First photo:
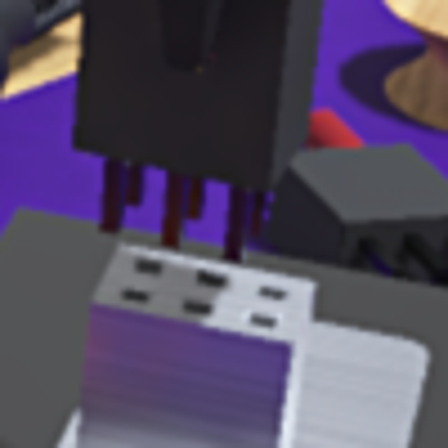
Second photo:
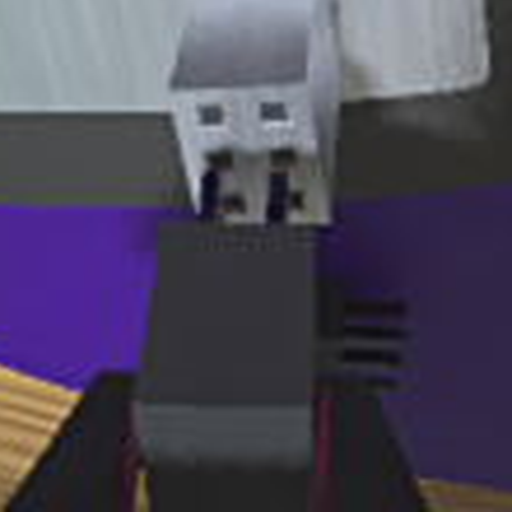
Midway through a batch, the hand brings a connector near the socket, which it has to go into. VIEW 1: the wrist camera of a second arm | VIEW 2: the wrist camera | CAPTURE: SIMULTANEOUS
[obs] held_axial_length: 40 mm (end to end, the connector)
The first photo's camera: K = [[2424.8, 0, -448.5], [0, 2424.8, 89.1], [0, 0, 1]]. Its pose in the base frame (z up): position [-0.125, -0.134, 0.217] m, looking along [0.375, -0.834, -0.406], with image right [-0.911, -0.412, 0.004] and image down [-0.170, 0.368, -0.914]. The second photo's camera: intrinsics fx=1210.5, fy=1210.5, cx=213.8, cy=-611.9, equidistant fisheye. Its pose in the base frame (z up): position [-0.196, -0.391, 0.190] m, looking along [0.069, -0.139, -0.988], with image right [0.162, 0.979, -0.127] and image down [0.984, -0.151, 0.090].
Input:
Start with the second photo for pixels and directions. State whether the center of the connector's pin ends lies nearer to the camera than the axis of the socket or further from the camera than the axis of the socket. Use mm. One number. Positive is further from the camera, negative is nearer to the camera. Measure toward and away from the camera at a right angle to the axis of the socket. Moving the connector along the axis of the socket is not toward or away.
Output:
3.6
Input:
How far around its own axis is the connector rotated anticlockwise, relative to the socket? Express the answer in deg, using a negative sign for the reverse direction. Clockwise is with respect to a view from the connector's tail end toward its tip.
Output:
-7
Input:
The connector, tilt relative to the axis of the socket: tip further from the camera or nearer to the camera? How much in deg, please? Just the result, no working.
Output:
0°
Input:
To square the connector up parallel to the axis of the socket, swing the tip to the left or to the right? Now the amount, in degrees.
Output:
right, 3°
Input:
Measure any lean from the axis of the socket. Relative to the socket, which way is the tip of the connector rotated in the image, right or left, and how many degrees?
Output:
Left, 3 degrees
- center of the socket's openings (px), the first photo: [204, 291]
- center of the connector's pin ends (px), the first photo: [182, 230]
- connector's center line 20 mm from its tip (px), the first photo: [195, 90]
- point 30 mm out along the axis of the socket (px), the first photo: [231, 78]
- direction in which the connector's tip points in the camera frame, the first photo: [0.04, 0.90, 0.44]
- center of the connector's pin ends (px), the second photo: [247, 221]
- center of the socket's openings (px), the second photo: [251, 160]
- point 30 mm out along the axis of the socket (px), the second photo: [222, 327]
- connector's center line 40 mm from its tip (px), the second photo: [226, 473]
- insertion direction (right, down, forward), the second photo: [0.13, -0.09, 0.99]
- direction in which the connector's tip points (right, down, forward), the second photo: [0.07, -0.10, 0.99]
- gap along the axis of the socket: 8.1 mm
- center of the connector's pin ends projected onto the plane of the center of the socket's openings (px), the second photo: [254, 180]
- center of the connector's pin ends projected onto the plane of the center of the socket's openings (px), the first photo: [175, 285]
